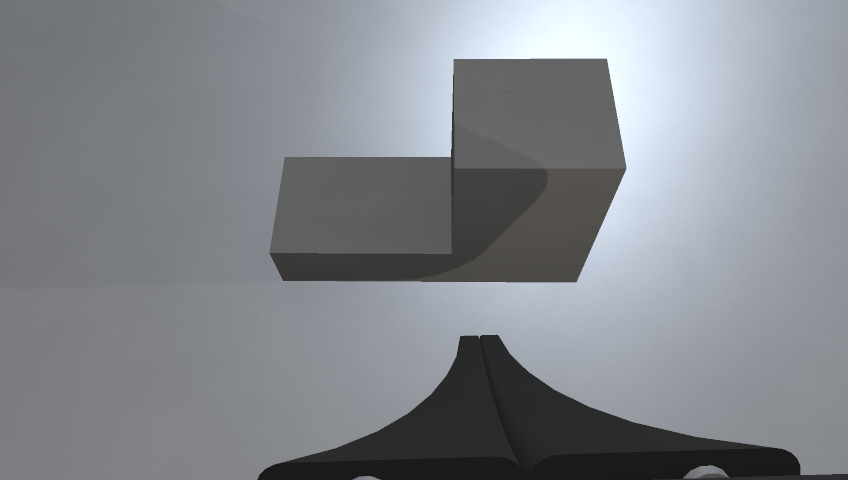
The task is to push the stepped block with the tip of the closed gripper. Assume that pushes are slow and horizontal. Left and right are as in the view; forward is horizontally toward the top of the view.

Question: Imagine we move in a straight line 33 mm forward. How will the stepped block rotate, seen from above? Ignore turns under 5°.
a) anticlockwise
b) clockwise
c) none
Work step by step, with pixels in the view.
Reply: The push goes from [479, 352] to [474, 218].
In the view, it goes mostly up.
The center of mass is at [472, 193]. Projected to the push's height, it's at [473, 182].
The push's line passes through the center of mass.
Pushing up, through the center of mass, slides it with almost no turn.
Answer: c
